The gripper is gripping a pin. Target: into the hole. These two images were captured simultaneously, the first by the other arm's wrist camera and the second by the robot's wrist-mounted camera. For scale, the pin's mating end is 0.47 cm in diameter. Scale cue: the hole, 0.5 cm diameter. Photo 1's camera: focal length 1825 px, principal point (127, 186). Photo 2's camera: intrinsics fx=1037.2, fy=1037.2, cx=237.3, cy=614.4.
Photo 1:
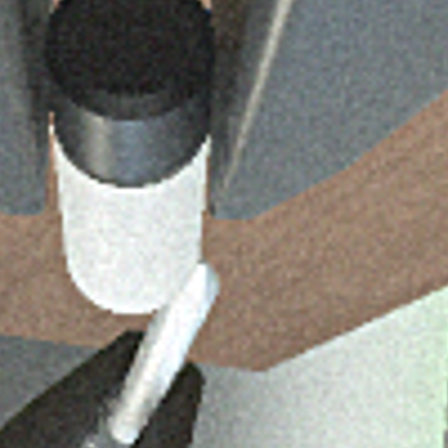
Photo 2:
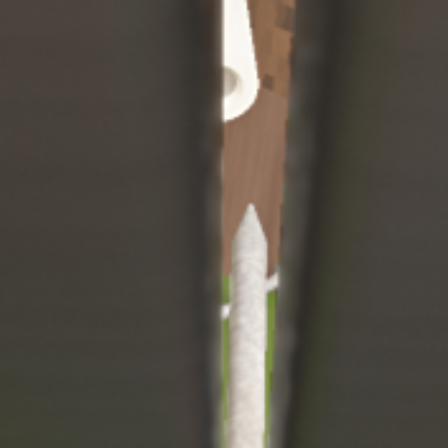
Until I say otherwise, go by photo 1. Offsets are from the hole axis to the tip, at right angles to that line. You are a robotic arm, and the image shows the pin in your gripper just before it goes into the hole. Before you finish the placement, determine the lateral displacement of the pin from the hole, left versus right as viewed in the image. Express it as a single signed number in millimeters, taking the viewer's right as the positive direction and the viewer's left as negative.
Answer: +6 mm
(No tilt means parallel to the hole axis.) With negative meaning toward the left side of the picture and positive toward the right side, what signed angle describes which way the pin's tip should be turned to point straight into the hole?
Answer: -6.1°
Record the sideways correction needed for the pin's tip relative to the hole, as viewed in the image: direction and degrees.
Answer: Left, 6.1°
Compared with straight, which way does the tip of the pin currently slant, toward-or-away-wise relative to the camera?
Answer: Toward the camera
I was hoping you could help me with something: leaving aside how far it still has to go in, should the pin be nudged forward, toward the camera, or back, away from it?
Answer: forward
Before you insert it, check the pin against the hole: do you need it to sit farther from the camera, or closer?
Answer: Closer
